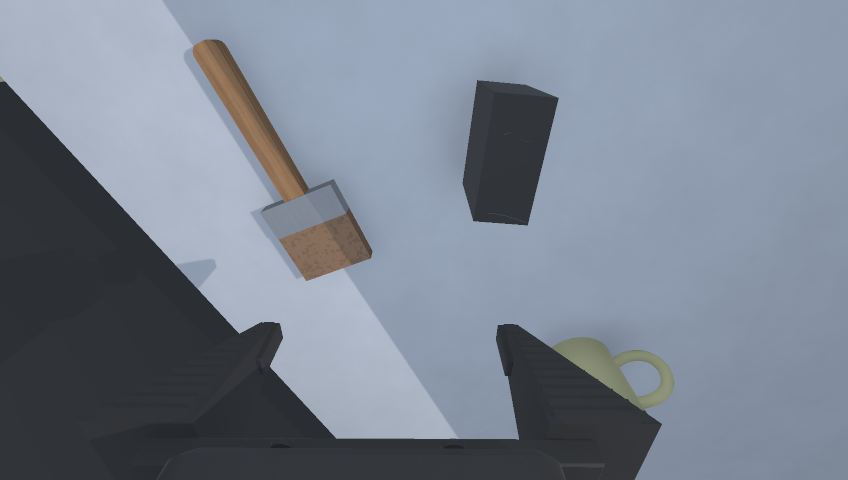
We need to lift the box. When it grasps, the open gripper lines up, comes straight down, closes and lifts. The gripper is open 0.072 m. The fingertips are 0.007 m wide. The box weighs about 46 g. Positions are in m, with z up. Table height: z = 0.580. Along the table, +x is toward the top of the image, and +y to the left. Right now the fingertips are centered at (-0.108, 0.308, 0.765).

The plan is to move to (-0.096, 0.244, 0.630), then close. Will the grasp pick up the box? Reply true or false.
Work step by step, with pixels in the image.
Open fingertips: (447, 169) and (559, 171)
Their height above the table: 0.050 m
Way in: clear.
The fingers overlap it by 0.021 m from their tips.
Width at the pads: 0.034 m
Once gripped, the pads press on it head-on.
Weight: about 46 g
Center of mass: (501, 149), 0.010 m horizontally from the middle of where it's gripped
The pads can hold that.
Answer: true
